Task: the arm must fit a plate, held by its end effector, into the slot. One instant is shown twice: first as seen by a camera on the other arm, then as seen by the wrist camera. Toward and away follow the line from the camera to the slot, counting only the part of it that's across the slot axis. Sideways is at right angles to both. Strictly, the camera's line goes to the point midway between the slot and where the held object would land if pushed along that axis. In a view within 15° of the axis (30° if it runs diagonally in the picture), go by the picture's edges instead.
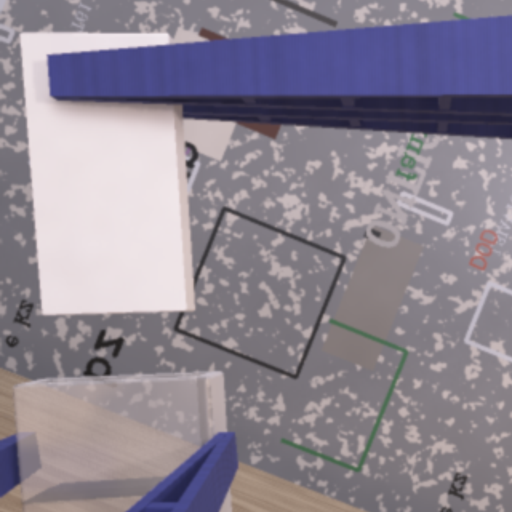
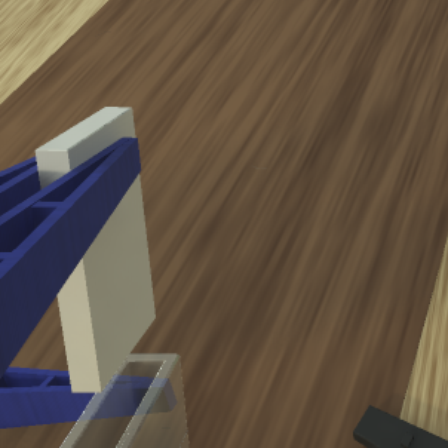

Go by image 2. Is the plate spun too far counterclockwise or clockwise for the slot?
Clockwise

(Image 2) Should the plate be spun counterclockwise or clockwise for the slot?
Counterclockwise

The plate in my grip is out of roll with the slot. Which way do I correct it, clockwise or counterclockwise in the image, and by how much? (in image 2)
Counterclockwise, by 2.9°.
